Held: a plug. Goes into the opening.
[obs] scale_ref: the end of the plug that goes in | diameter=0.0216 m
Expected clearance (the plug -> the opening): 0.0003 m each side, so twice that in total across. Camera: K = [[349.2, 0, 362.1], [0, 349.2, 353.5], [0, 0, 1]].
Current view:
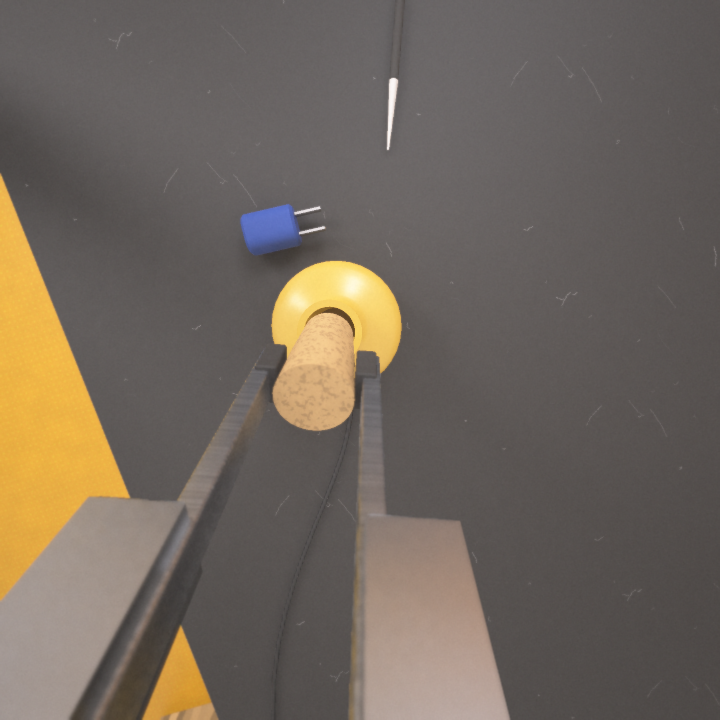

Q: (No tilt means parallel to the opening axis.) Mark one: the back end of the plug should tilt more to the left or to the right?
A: right

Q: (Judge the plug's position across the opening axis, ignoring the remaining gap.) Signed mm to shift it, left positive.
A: 1.0 mm

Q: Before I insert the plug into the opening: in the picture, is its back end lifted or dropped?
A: Dropped

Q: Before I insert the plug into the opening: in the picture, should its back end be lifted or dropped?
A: Lifted
